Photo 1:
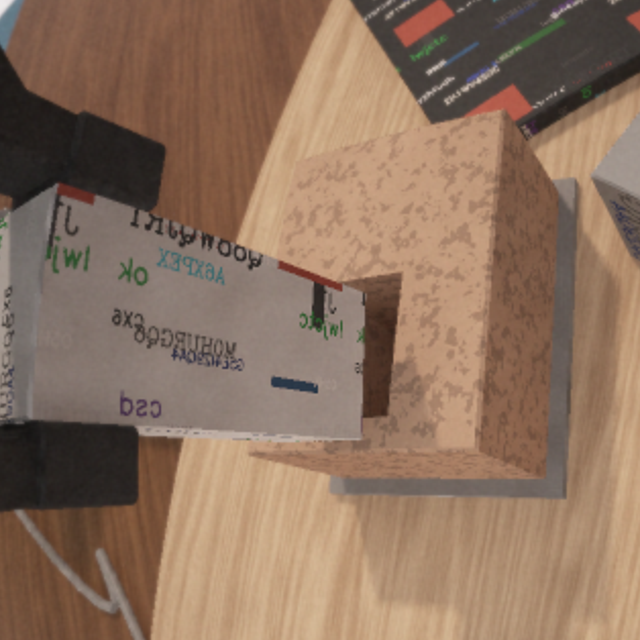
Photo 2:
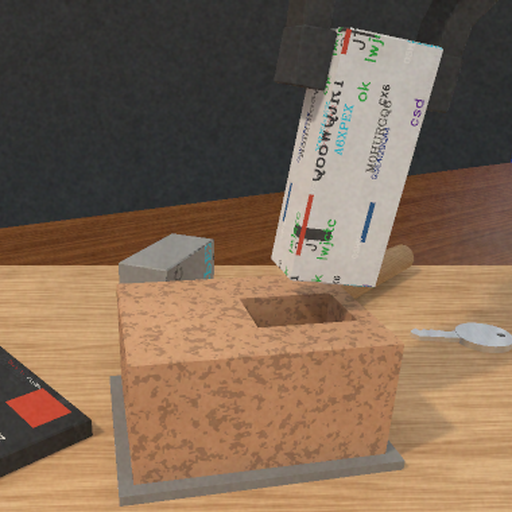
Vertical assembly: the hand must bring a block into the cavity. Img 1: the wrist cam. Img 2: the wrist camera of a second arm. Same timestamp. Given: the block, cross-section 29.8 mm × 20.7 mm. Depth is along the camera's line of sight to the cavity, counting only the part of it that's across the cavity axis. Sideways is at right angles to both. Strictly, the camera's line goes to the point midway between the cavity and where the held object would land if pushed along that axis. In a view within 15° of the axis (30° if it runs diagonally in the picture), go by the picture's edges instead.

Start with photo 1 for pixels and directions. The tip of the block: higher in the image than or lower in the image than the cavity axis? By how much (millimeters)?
lower, 6.9 mm
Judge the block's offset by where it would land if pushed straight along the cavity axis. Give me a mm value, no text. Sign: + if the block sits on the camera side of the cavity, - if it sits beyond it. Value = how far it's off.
6.1
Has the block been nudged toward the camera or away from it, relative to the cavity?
Toward it
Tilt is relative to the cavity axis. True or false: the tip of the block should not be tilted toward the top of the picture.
True
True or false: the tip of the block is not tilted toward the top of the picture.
False
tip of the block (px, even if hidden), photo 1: (324, 369)
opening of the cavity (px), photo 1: (349, 346)
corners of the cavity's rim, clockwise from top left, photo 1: (317, 286), (403, 271), (387, 416), (299, 421)
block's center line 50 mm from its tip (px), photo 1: (129, 332)
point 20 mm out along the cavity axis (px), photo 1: (294, 317)
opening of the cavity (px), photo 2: (296, 309)
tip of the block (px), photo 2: (321, 273)
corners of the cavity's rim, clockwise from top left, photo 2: (239, 298), (329, 293), (357, 320), (258, 327)
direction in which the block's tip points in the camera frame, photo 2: [-0.16, 0.91, 0.39]
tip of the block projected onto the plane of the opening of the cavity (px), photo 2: (318, 304)
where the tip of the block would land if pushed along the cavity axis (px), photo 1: (354, 383)
